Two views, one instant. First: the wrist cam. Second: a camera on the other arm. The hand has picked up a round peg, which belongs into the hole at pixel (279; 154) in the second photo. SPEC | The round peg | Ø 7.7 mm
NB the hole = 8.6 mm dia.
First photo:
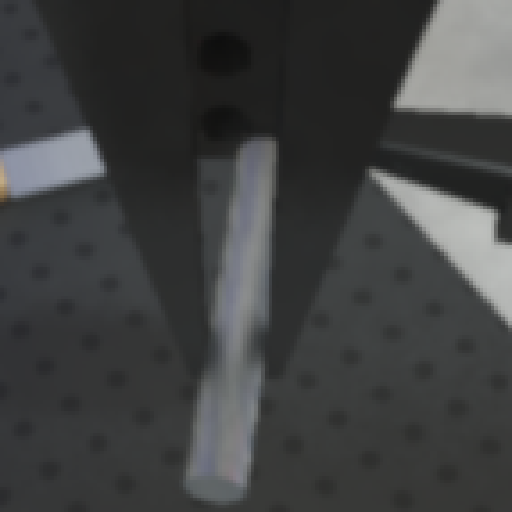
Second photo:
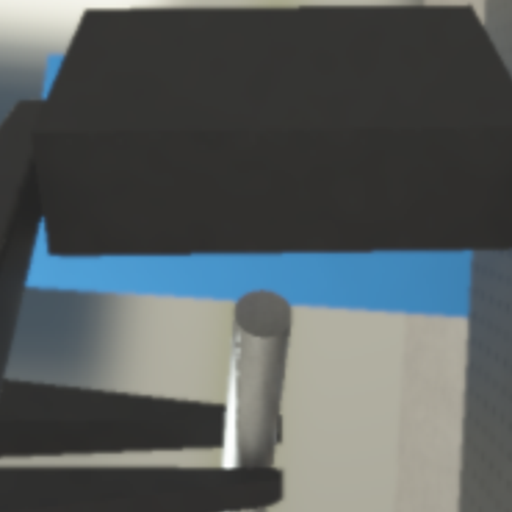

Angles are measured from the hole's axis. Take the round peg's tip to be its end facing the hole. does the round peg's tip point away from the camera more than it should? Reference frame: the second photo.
no

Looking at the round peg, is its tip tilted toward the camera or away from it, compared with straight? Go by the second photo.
toward

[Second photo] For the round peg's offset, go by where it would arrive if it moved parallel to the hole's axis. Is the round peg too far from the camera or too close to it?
Too close to the camera, by 6 mm.

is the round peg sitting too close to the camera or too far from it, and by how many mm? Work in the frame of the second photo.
too close to the camera, 6 mm

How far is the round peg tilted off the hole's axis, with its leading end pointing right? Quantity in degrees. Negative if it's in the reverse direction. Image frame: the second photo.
4

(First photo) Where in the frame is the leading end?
(265, 157)

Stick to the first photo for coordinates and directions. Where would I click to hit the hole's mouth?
(223, 56)

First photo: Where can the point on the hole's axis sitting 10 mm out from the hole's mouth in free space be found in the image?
(223, 110)

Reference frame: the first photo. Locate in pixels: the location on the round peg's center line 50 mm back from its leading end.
(217, 469)

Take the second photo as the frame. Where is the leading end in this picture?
(263, 313)

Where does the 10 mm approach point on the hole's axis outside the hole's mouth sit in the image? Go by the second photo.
(279, 219)

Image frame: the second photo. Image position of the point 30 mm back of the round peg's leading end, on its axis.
(249, 449)

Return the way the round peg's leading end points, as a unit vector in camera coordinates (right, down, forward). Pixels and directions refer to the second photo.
[0.08, -0.84, -0.54]

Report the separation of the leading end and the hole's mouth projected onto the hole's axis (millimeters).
20 mm

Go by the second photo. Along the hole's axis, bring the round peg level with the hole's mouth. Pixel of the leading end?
(262, 183)

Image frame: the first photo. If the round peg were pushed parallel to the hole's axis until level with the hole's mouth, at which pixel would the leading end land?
(263, 44)

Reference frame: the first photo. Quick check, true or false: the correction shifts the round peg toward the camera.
False

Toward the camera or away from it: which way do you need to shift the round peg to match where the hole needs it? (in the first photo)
Away
